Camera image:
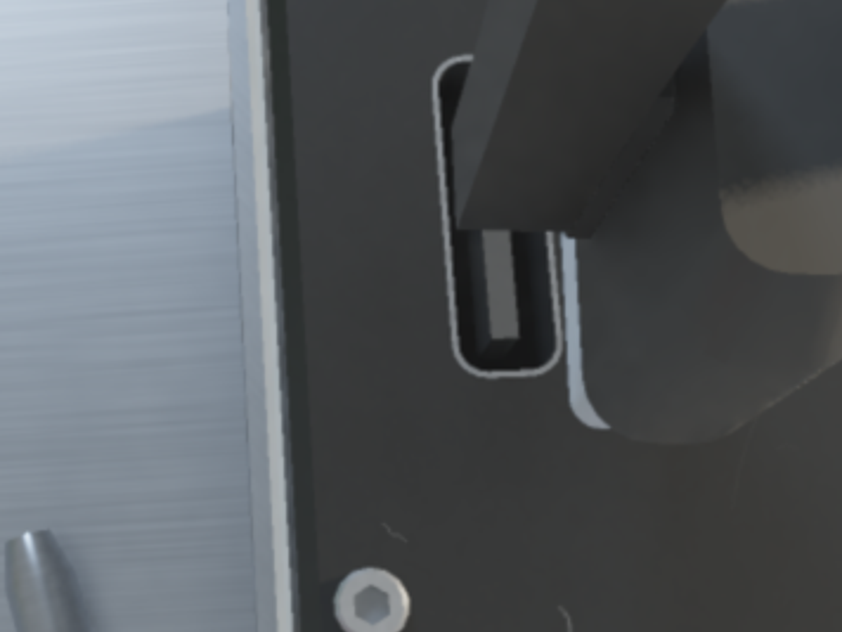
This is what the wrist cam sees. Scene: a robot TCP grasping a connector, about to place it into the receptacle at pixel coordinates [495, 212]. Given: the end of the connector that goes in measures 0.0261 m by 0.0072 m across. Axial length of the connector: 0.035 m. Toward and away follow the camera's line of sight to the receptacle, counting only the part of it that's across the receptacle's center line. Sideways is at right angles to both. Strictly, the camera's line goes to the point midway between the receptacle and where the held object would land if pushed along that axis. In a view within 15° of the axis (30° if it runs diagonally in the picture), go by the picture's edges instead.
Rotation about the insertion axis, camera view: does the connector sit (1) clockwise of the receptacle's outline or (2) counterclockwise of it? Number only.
1
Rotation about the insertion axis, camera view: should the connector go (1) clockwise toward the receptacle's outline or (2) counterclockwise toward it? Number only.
2
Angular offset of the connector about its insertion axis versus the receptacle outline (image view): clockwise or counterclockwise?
clockwise
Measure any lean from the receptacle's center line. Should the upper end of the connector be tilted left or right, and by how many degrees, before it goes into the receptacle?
Left, 2 degrees
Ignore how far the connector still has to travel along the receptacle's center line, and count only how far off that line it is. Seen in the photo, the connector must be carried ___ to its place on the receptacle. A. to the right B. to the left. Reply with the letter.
B
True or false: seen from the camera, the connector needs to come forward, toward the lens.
False
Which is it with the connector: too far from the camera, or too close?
Too close to the camera, 3.5 mm.
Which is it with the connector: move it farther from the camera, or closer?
Move it farther from the camera, 3.5 mm.
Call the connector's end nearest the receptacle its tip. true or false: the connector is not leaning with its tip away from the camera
true
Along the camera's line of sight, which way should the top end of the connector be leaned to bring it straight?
Toward the camera
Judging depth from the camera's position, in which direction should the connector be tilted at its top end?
Toward the camera's position
